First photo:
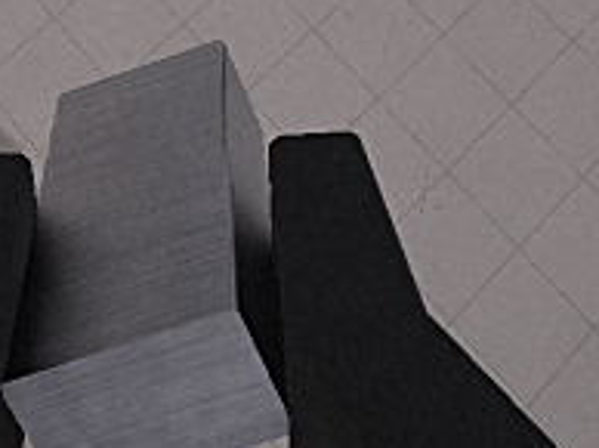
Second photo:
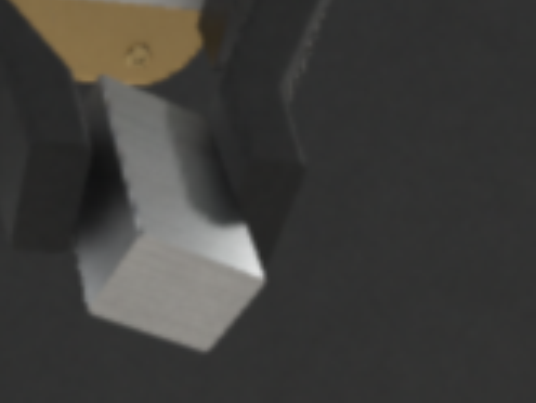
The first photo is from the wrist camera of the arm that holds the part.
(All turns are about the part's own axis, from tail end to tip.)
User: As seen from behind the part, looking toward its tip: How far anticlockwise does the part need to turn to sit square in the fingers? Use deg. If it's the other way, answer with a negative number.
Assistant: -18
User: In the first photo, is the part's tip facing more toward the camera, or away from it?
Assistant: away
